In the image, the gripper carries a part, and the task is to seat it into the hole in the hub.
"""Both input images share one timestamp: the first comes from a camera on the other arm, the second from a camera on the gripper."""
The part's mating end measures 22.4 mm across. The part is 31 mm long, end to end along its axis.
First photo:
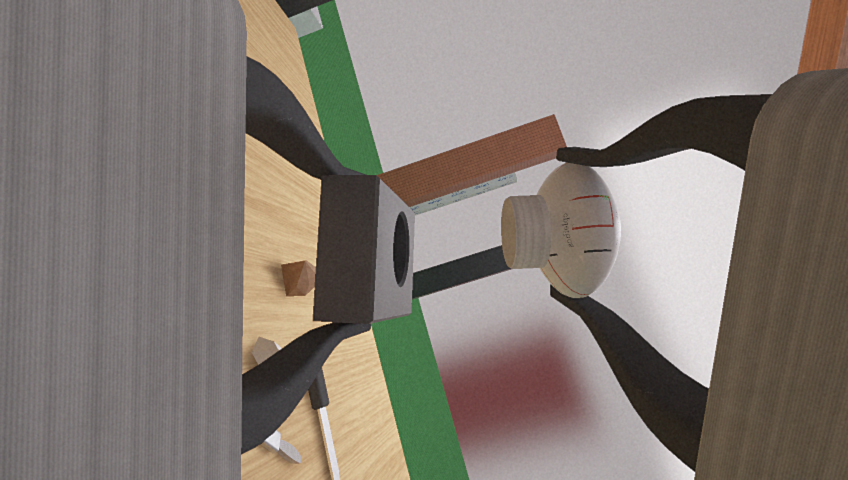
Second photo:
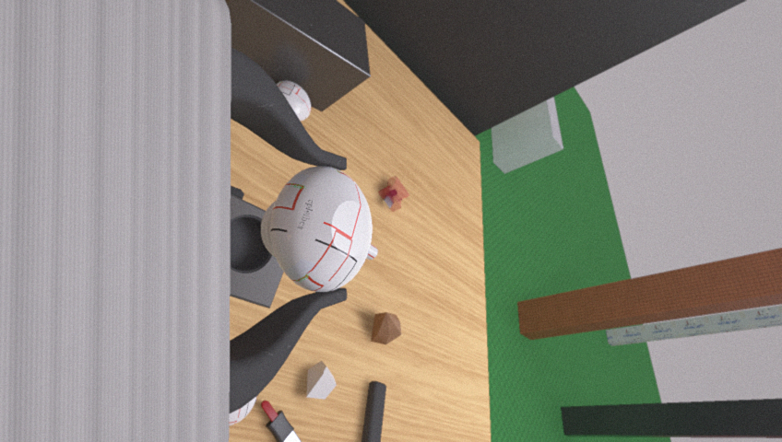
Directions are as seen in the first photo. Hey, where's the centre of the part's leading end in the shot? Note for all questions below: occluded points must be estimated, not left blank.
(507, 232)
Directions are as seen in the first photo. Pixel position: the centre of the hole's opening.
(401, 249)
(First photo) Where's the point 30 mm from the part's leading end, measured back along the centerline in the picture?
(604, 228)
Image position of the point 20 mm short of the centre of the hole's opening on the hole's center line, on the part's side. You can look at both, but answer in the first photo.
(463, 250)
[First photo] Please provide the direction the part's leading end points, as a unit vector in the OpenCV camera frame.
[-1.00, 0.04, -0.03]
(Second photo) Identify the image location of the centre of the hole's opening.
(247, 243)
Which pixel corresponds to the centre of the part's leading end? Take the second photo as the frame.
(285, 229)
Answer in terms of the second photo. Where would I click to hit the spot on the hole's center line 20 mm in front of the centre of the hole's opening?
(270, 245)
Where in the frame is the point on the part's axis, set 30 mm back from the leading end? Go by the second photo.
(348, 228)
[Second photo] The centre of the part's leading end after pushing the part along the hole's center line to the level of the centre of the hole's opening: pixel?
(245, 229)
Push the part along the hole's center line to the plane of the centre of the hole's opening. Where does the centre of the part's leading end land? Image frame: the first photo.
(400, 231)
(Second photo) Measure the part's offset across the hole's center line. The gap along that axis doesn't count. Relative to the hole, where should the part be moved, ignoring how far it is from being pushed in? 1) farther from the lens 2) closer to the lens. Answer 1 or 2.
1
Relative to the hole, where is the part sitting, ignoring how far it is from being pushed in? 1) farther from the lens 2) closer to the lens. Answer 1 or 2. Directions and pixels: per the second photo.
2
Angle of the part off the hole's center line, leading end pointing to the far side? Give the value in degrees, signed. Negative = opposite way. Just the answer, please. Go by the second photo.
-11.6
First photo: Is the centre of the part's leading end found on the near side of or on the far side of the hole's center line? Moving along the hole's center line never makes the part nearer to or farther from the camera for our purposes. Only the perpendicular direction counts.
Near side
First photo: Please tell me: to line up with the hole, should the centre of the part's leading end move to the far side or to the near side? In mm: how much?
Far side, 2.9 mm
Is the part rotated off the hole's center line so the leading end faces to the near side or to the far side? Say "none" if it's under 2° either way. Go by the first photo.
Near side
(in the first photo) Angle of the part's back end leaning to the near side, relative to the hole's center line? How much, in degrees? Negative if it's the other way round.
-11.2
